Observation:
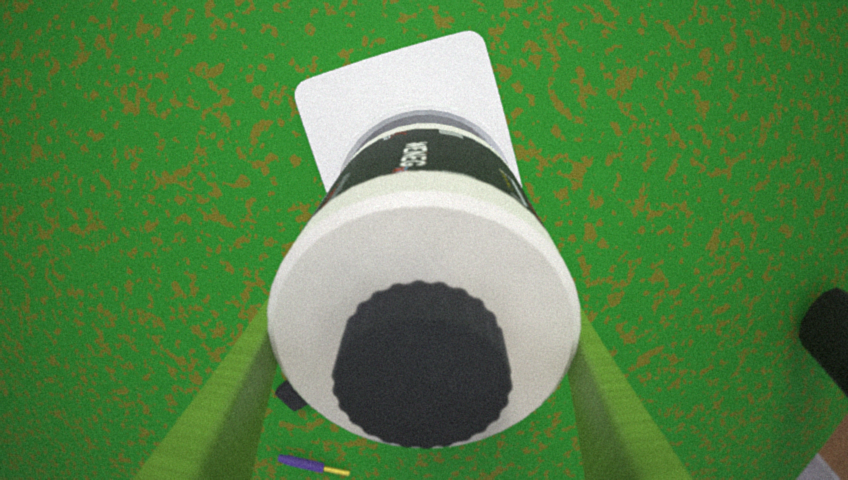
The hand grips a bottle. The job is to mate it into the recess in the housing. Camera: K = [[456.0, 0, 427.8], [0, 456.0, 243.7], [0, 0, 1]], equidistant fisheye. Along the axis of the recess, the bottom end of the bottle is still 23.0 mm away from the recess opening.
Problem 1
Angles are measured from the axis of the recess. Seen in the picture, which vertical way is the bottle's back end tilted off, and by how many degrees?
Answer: Down, 5°

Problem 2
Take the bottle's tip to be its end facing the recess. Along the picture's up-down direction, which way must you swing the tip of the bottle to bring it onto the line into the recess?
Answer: Downward

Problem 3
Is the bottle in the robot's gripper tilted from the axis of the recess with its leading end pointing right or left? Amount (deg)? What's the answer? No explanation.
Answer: 2° right
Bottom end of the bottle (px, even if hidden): (427, 216)
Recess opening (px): (425, 200)
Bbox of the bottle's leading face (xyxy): [339, 129, 515, 293]
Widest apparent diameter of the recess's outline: 168 px
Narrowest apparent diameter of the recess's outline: 162 px
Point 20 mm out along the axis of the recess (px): (427, 214)
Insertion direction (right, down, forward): [-0.03, -0.34, 0.94]
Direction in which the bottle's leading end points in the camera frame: [0.01, -0.42, 0.91]
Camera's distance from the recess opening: 17.8 cm
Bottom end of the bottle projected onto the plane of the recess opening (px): (425, 200)
